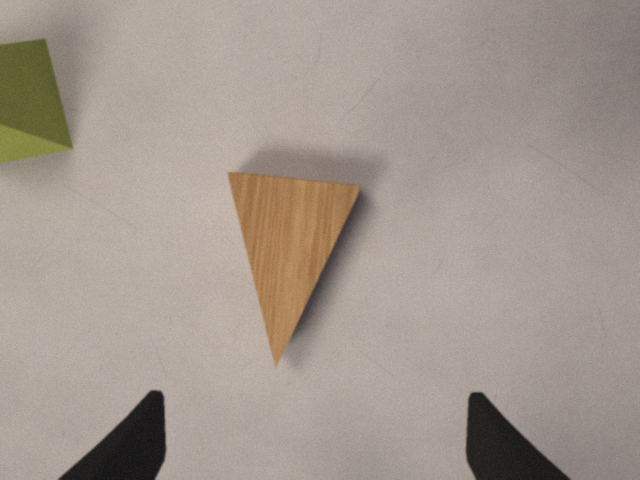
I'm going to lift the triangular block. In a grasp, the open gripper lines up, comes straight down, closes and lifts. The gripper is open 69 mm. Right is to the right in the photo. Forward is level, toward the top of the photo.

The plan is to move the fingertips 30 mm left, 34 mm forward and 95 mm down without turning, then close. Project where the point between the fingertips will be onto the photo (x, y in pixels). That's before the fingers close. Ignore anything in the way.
(243, 228)

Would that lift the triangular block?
No

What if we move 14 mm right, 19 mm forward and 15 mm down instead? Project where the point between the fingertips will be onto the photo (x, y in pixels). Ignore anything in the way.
(372, 324)

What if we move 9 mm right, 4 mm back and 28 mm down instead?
(349, 387)

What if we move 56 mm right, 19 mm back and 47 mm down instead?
(486, 406)

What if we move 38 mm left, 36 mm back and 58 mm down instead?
(209, 436)

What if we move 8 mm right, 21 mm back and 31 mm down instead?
(344, 436)

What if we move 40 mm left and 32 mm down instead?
(179, 369)
